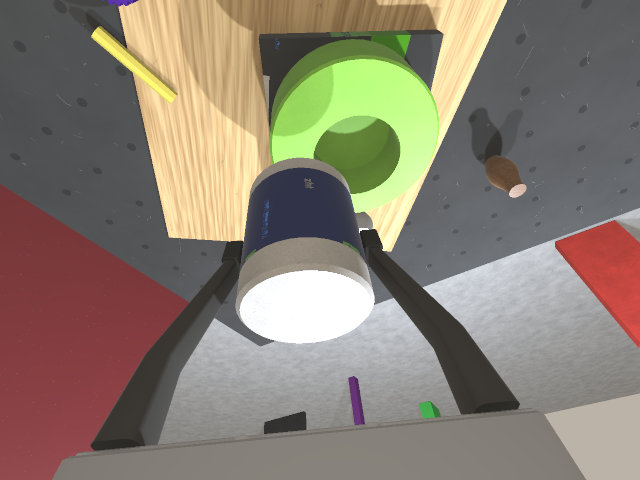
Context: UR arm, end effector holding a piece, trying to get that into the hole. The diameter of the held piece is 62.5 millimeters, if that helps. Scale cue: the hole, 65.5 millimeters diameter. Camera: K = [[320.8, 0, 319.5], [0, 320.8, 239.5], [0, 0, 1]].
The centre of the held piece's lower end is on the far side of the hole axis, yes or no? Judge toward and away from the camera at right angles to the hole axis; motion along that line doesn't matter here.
No
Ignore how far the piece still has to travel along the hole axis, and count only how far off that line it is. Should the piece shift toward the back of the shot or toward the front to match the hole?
Toward the back
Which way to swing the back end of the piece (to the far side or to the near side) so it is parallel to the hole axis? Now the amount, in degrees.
Near side, 0.6°
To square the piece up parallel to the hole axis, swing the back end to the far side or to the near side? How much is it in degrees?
Near side, 0.6°
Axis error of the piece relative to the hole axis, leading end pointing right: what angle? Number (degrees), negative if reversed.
0.1
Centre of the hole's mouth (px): (356, 158)
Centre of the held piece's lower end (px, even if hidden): (300, 200)
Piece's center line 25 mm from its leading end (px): (301, 227)
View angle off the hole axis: 32.1°
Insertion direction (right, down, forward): [-0.07, -0.70, 0.71]
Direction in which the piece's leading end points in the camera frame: [-0.08, -0.71, 0.70]
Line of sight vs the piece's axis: 38.0°
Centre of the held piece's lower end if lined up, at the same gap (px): (369, 198)
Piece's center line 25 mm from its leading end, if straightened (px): (301, 226)
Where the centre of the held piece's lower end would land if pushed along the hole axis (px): (298, 159)
